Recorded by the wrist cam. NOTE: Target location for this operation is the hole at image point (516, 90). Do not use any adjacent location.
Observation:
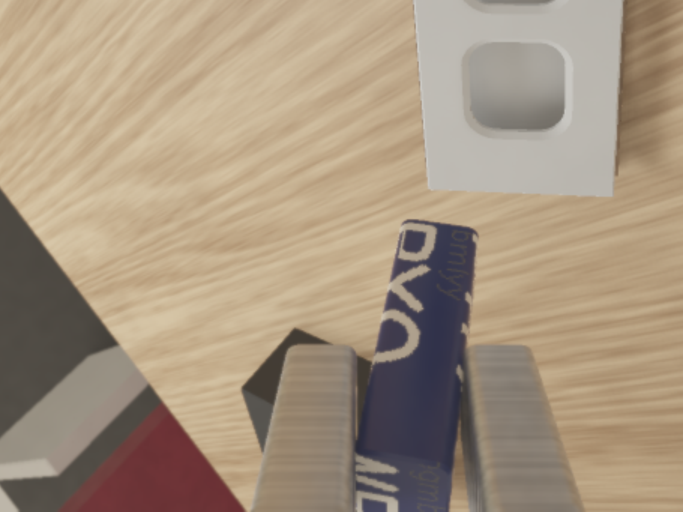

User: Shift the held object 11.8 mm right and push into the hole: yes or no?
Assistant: No. Swing the held object's back end 3 degrees to the near side, pivoting on its leading end. Turn it 5 degrees counterclockwise, as seen from its back end. Then make that move, and guide it straight in.

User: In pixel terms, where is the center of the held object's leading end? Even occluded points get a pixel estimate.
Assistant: (438, 254)

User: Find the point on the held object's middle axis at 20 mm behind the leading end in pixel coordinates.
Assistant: (421, 362)

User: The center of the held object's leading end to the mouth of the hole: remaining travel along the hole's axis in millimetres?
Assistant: 47.7 mm

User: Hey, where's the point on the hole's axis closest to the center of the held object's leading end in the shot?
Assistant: (511, 265)

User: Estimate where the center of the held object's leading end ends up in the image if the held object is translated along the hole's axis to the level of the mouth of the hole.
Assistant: (460, 82)
